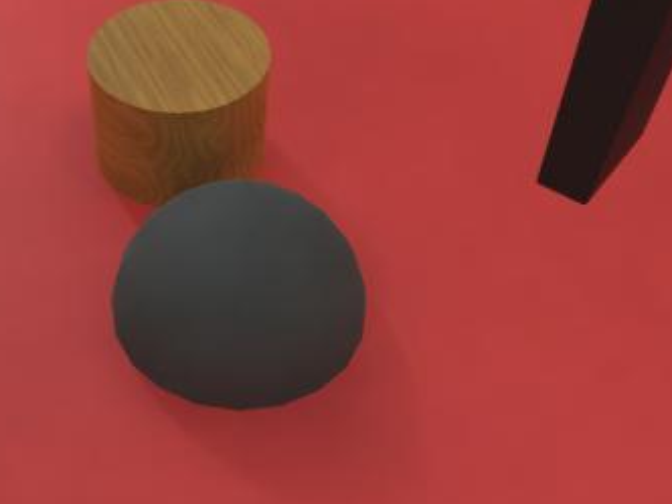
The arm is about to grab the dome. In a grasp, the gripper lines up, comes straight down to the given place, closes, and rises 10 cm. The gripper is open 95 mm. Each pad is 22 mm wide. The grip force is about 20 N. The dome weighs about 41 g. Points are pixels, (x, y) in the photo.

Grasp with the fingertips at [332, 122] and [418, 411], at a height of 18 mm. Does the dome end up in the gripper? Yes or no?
No
